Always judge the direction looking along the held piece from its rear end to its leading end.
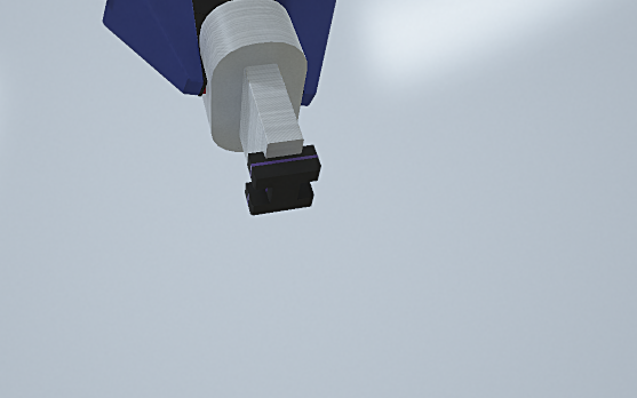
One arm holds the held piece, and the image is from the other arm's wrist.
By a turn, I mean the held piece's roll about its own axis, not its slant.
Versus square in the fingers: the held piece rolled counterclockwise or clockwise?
clockwise
